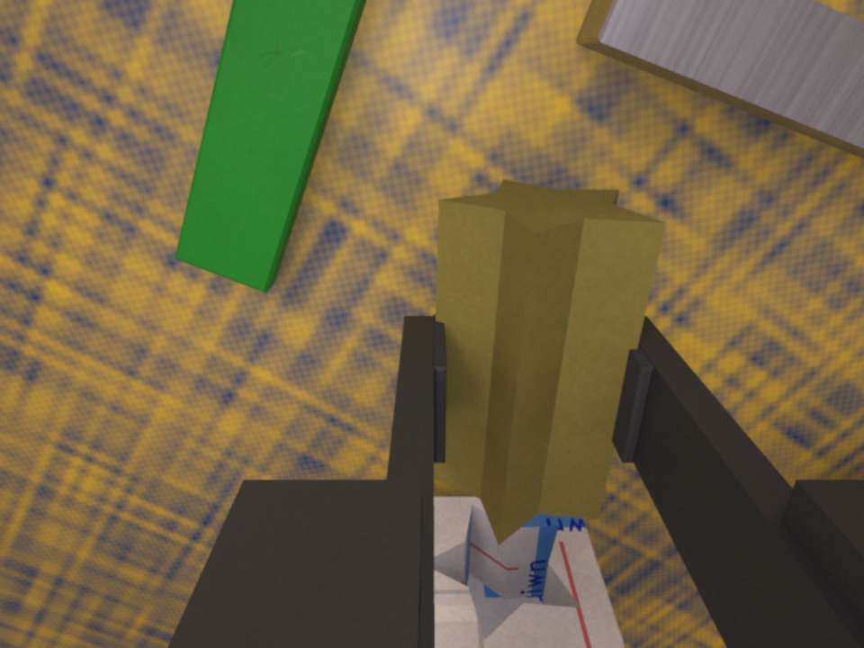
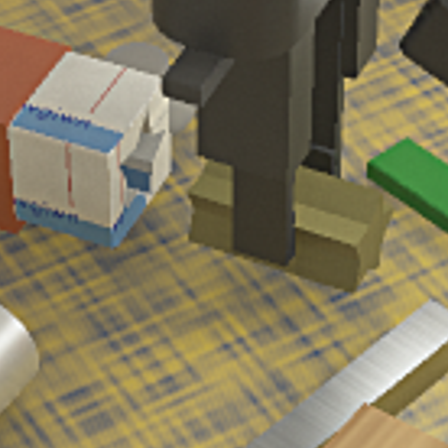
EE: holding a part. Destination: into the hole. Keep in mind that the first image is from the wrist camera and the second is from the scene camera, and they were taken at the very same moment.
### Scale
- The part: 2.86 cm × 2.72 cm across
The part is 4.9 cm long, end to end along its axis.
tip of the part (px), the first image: [515, 479]
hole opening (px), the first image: [503, 563]
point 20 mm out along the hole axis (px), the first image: [510, 485]
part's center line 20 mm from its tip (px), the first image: [527, 384]
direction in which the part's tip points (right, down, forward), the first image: [-0.02, 0.89, 0.45]
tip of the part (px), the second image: [207, 189]
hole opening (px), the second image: [140, 164]
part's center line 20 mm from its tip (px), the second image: [273, 210]
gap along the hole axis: 20.5 mm
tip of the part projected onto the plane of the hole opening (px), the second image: [139, 169]
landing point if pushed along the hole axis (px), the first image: [508, 559]
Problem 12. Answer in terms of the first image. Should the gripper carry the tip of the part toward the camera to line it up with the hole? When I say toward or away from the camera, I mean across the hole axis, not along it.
yes
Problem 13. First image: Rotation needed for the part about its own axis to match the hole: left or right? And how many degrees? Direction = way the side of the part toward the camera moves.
0 degrees
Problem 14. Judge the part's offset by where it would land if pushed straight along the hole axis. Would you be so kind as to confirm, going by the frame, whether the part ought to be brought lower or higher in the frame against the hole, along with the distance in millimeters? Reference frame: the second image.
Higher, 1.5 mm
